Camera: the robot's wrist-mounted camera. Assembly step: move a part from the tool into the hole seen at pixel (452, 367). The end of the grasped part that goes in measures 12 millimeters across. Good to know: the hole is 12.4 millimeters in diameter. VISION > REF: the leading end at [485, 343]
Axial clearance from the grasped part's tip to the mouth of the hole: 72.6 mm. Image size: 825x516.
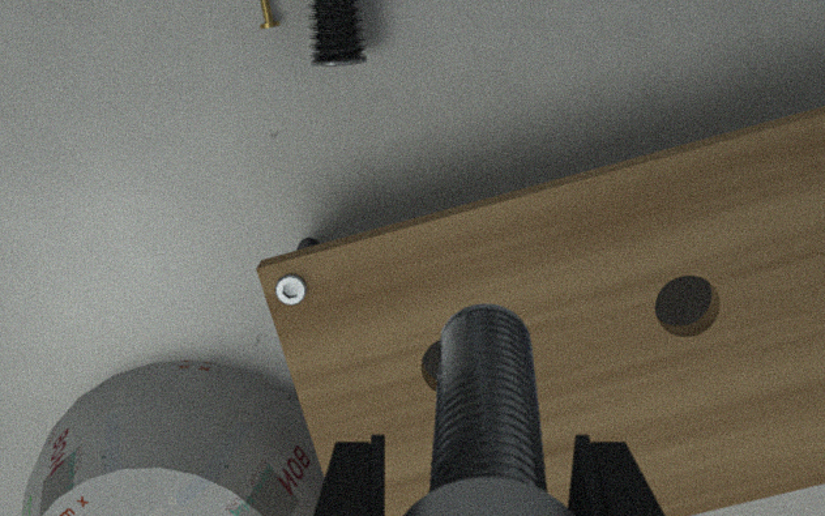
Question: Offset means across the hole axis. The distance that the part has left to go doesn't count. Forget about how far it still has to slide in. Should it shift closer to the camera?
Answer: No

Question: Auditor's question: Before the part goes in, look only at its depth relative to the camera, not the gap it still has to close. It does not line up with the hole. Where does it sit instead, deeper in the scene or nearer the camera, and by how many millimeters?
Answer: Nearer the camera, 29.4 mm

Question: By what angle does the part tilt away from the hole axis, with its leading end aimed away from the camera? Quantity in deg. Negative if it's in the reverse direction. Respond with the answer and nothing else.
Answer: -7

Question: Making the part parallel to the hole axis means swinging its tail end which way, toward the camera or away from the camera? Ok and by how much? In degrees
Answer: toward, 7°

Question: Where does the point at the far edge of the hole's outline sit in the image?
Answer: [454, 396]

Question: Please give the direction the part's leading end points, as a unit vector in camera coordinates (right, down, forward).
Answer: [0.07, -0.39, 0.92]

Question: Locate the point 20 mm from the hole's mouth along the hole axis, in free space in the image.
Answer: [454, 405]

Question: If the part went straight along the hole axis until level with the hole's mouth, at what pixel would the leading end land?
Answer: [470, 218]

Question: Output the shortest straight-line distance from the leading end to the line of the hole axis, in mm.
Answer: 29.9 mm

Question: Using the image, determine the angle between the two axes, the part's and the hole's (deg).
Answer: 8°
